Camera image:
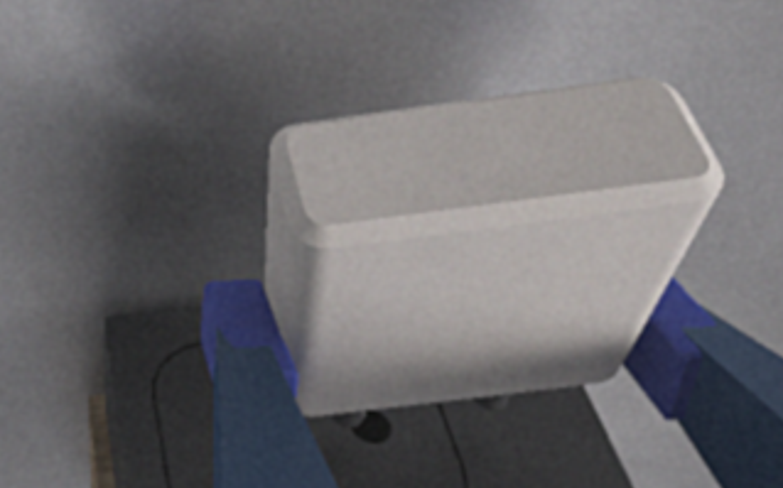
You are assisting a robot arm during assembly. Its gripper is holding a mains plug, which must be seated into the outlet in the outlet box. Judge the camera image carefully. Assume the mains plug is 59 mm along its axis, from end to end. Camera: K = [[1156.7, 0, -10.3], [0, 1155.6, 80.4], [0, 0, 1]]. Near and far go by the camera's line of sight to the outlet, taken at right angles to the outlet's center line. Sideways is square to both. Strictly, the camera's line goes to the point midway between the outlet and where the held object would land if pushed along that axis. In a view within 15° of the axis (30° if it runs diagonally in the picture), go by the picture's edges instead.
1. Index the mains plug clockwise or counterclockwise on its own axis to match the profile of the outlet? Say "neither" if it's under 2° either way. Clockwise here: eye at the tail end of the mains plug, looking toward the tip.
neither
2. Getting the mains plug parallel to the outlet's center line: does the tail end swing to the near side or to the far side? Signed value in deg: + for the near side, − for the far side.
-10
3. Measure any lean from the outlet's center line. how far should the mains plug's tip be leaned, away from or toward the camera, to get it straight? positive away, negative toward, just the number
-10°
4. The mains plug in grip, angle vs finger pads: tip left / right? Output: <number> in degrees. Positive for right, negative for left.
8
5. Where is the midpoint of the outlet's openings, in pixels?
(302, 430)
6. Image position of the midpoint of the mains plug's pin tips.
(417, 405)
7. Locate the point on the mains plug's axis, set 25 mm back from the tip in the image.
(442, 317)
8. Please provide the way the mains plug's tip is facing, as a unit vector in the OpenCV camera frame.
[0.16, 0.63, 0.76]
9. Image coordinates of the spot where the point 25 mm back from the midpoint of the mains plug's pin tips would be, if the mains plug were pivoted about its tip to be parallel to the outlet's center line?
(452, 290)
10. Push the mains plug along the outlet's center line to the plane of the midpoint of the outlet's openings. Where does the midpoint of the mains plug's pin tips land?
(410, 428)
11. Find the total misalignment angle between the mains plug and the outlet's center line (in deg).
10
